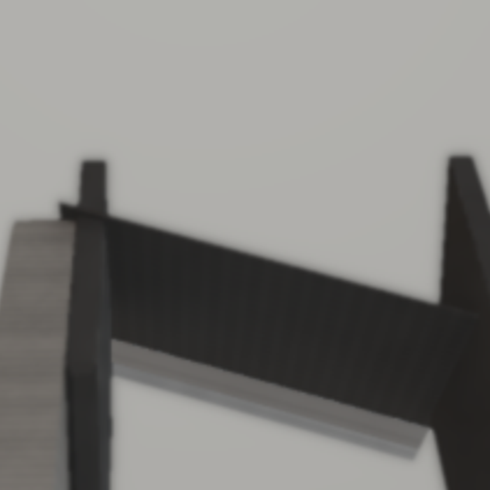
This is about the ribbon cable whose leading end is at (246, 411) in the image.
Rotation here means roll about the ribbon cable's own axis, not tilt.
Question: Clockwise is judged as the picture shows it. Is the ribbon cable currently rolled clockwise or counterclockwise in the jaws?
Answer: clockwise

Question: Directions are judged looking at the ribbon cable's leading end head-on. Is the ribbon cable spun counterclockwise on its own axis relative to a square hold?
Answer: yes
